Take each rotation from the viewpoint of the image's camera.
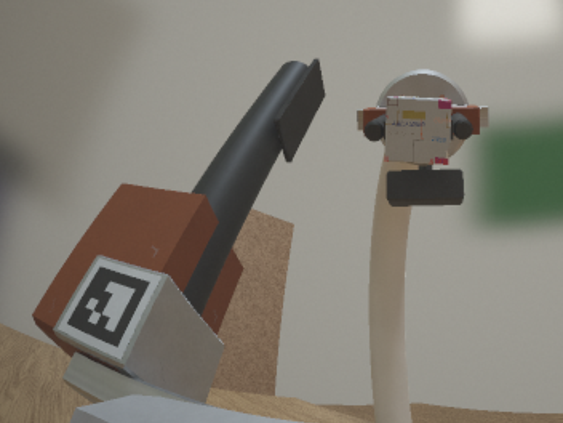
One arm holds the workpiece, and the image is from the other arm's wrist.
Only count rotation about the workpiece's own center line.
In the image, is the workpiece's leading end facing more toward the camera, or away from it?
Toward
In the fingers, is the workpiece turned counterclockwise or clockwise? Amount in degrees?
Clockwise, 4°
